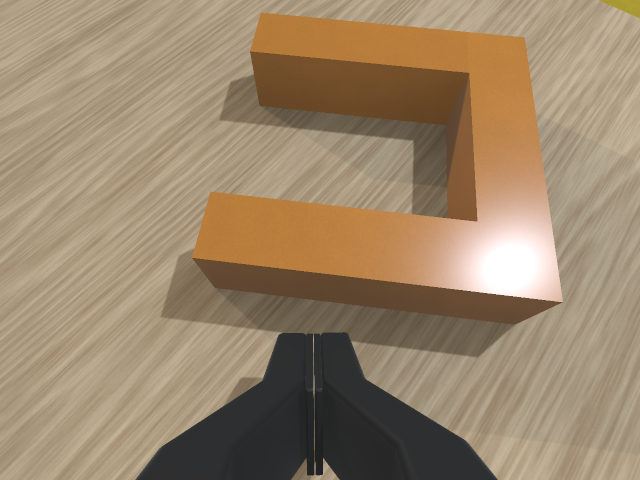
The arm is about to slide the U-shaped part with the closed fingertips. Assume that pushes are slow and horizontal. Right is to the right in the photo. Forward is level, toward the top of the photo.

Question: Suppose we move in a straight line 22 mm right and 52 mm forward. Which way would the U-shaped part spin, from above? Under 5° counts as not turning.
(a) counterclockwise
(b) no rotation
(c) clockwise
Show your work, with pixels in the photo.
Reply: The push goes from (313, 369) to (383, 201).
In the photo, it goes mostly up.
The center of mass is at (403, 158).
The push's line passes through the center of mass.
Pushing up, through the center of mass, slides it with almost no turn.
Answer: b

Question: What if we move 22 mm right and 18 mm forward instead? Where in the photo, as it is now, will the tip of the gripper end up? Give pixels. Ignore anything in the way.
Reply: (390, 305)

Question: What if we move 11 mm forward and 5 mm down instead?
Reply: (314, 333)

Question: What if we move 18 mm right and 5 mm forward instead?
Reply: (377, 351)

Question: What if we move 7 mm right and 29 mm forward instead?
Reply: (337, 269)

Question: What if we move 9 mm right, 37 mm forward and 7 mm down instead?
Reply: (342, 252)
